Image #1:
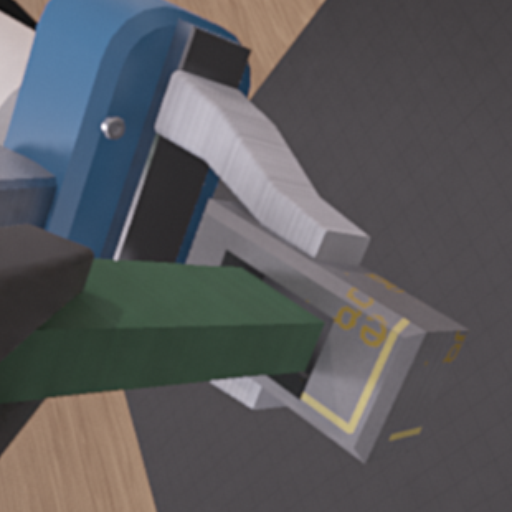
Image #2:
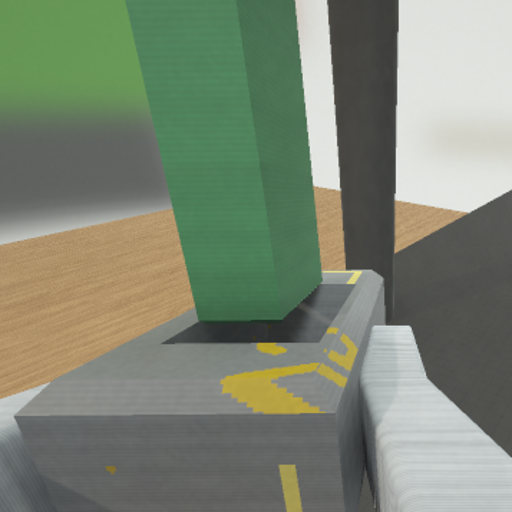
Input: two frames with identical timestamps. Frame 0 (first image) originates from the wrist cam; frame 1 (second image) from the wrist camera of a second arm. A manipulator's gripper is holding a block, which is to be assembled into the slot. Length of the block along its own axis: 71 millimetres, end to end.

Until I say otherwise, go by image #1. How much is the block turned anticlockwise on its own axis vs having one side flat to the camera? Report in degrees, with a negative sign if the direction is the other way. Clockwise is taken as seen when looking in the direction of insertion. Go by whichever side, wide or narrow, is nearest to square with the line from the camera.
-29
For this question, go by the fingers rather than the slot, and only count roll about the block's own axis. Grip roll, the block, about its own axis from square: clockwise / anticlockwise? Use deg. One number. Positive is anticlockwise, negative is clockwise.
0
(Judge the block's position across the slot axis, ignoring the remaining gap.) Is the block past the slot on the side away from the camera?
No
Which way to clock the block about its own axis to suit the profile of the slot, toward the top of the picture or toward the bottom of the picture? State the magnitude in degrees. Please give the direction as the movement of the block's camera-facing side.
0°
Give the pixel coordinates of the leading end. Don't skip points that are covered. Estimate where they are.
(274, 318)
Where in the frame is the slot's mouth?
(262, 322)
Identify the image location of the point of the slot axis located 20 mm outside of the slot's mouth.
(186, 324)
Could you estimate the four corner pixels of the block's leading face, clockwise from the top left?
(244, 272), (323, 324), (305, 366), (228, 312)
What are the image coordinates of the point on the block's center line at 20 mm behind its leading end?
(198, 319)
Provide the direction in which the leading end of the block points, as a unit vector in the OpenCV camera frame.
[0.54, -0.02, 0.84]
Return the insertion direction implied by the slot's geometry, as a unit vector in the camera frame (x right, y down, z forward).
[0.54, -0.02, 0.84]
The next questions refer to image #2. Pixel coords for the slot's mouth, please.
(282, 306)
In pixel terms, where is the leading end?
(272, 301)
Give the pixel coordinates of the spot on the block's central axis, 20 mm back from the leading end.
(250, 151)
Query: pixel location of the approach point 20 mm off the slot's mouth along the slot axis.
(261, 150)
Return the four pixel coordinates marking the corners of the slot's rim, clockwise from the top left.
(160, 343), (261, 284), (356, 283), (319, 342)
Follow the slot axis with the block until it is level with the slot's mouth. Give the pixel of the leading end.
(272, 302)
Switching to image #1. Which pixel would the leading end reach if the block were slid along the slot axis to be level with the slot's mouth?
(274, 318)
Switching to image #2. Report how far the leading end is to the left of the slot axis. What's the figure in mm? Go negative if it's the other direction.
1.3
